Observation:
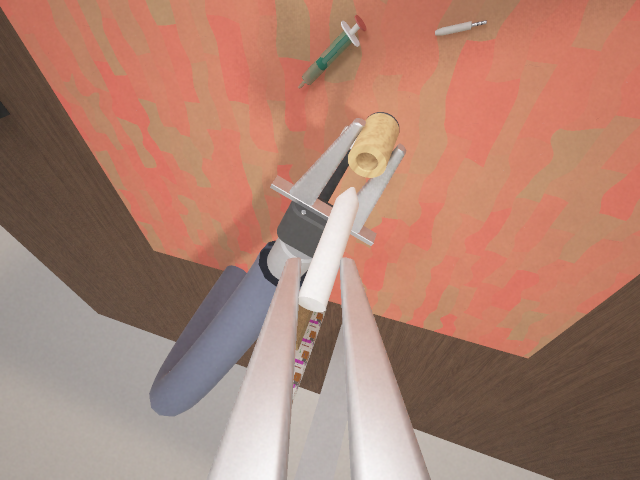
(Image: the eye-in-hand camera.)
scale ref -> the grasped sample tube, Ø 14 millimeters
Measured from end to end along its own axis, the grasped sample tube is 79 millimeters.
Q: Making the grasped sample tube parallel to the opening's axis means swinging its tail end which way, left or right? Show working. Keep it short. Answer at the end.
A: Tip at [352, 188]
50 mm back along its center line: [328, 254]
If it were straight, that would be at [323, 255]
The difference has a component of 5.1 px right
At about 1.95 px/mm, that's 5.1 / 1.95 = 2.6 mm
Its tail end leans asin(2.6 / 50) = 3° that way, so its tip points left
Answer: Left
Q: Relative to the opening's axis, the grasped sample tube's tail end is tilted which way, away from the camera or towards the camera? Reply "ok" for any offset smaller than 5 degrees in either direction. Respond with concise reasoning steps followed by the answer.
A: If it were straight, the grasped sample tube would be seen about 47° from end-on
It's seen about 44° from end-on
Its tail end leans 47 - 44 = 3° towards the camera, so its tip points away from the camera
Answer: ok
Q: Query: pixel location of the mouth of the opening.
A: [366, 162]
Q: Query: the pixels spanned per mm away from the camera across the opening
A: 1.2
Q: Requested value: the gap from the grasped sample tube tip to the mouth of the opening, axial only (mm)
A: 27.3
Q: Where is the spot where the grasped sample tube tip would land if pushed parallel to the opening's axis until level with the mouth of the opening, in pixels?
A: [365, 160]
